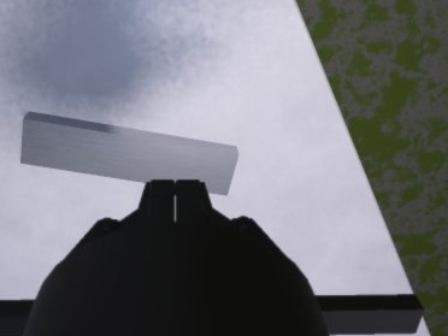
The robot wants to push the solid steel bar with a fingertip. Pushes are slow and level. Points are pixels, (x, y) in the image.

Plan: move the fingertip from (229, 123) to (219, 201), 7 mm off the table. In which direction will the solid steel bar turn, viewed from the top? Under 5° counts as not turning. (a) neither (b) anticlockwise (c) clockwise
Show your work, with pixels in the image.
In the image, it goes mostly down.
The center of mass is at (130, 154).
The push's line passes right of the center of mass.
Pushing down, right of the center of mass, turns it clockwise.
Answer: c
